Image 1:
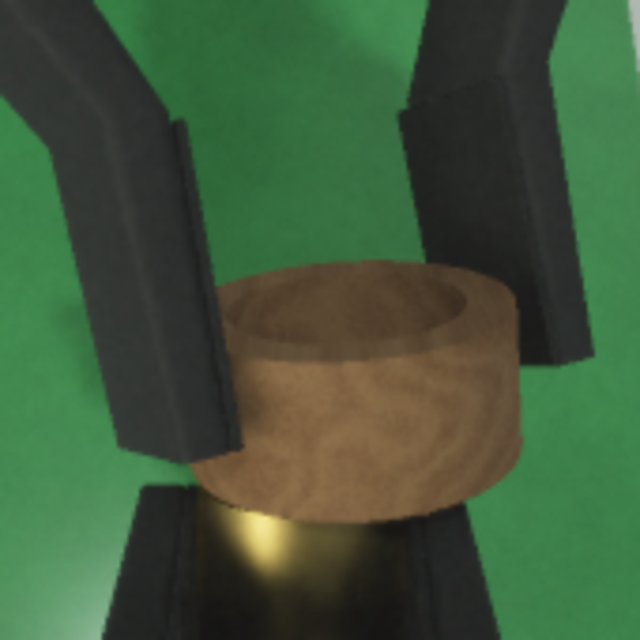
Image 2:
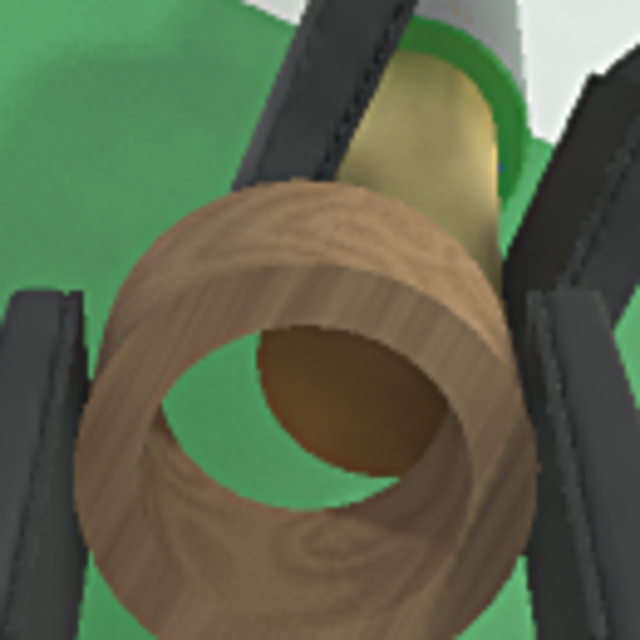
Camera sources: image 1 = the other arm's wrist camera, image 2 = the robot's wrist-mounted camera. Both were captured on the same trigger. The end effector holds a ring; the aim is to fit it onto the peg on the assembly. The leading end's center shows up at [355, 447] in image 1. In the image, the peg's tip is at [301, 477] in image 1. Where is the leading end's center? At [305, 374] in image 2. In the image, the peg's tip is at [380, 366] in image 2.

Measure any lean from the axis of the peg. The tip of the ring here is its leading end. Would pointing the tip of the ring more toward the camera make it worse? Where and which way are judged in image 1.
No
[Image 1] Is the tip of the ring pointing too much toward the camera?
No
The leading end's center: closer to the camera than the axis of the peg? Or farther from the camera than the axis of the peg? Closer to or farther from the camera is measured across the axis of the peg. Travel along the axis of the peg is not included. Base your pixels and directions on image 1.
Farther
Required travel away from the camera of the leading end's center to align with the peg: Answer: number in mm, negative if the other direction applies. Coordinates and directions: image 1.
-2.4
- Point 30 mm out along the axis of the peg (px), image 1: [301, 162]
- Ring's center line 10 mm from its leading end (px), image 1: [348, 347]
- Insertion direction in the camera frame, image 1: [0.00, 1.00, 0.06]
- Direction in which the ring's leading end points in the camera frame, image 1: [0.07, 0.99, 0.14]
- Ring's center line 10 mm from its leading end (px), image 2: [305, 446]
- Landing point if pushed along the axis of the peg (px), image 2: [308, 358]
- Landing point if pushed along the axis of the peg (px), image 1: [355, 469]
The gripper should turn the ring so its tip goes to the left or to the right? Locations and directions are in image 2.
So the tip goes to the right.
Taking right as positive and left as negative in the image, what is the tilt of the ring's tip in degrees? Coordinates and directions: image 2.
-5°
